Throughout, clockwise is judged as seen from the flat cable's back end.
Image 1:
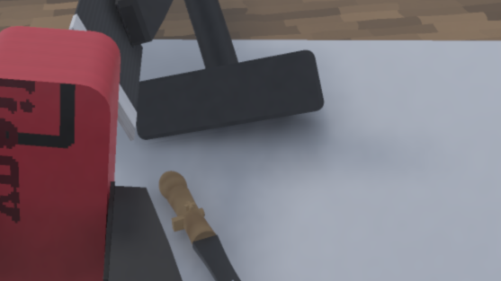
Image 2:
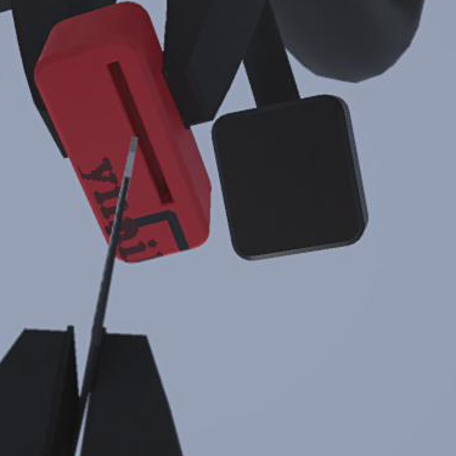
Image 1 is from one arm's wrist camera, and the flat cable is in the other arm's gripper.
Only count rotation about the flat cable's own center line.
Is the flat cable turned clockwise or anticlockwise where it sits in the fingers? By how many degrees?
Clockwise, 11°
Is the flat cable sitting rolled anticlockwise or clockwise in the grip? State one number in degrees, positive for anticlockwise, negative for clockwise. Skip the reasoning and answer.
-11
